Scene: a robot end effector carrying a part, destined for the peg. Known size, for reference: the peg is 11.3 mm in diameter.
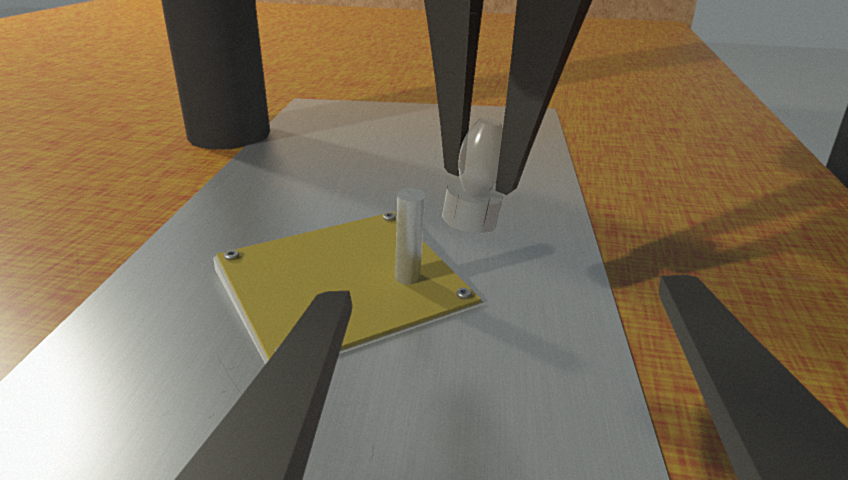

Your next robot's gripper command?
Tilt the part's rear end 5 deg to the left and 5 deg nearer to the camera, pivoting on its leading end. Shift the part 23.1 mm to the left and 23.6 mm further from the camera. Then push it straight on.
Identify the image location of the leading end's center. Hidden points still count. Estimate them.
(469, 220)
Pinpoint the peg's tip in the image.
(411, 194)
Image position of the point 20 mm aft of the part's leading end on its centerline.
(479, 170)
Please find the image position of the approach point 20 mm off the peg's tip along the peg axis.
(413, 149)
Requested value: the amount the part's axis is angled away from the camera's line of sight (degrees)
65
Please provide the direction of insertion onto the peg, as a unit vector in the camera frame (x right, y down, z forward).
[-0.06, 0.83, 0.56]
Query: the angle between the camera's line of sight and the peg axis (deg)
61
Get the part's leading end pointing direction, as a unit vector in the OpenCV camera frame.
[-0.16, 0.87, 0.47]
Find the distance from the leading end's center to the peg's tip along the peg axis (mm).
4.0
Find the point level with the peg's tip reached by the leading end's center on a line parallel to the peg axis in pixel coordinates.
(468, 229)
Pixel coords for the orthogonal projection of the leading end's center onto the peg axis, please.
(411, 186)
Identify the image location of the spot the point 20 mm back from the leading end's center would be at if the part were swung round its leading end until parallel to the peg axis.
(474, 172)
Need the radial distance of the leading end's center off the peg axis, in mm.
33.0
